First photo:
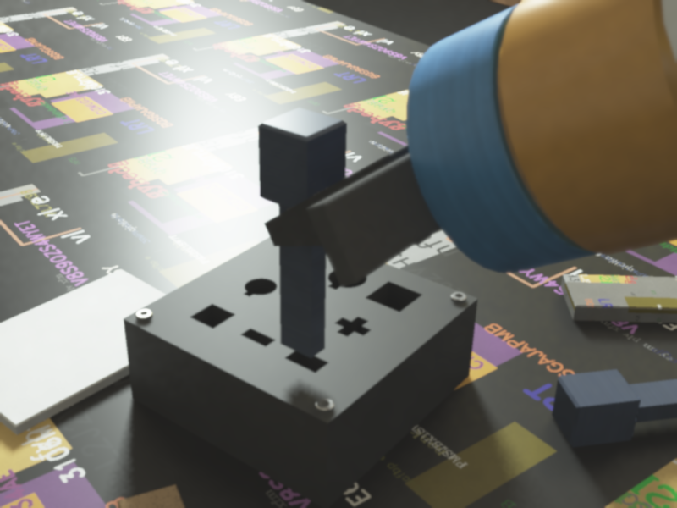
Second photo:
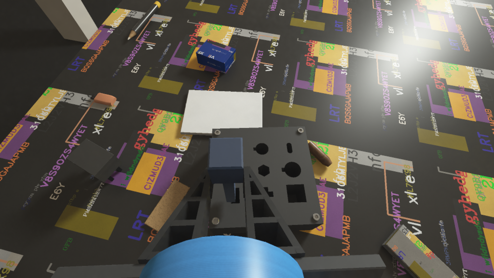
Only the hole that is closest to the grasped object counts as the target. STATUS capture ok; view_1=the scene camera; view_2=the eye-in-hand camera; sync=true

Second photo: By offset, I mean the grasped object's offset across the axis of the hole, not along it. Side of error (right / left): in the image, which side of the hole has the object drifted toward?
Left
